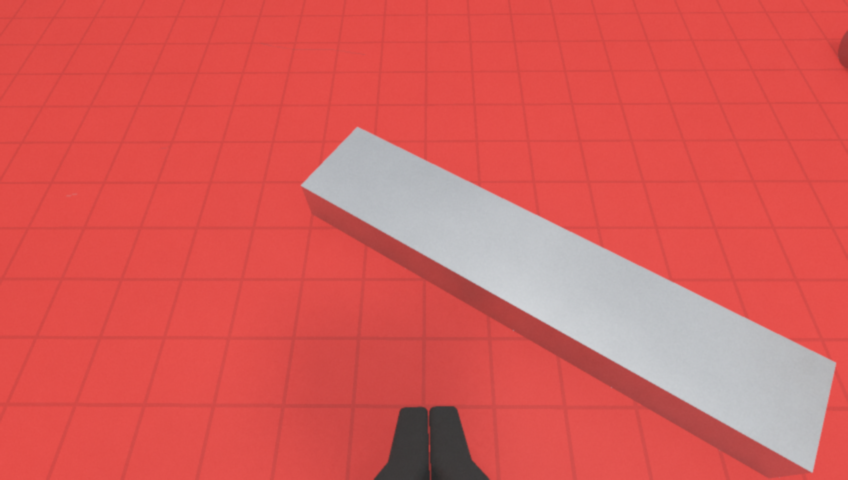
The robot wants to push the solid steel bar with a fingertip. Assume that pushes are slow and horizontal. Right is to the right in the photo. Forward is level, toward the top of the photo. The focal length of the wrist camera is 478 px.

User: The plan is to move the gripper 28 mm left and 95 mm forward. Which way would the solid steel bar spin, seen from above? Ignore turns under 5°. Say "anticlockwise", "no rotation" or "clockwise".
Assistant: clockwise

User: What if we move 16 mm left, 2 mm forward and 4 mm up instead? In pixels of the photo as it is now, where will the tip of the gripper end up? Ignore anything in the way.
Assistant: (372, 428)

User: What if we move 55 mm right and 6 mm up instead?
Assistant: (630, 433)

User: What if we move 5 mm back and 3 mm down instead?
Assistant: (429, 456)

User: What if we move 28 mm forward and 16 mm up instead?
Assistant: (428, 323)

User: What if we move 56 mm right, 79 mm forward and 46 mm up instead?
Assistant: (623, 119)

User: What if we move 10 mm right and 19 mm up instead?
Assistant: (468, 425)
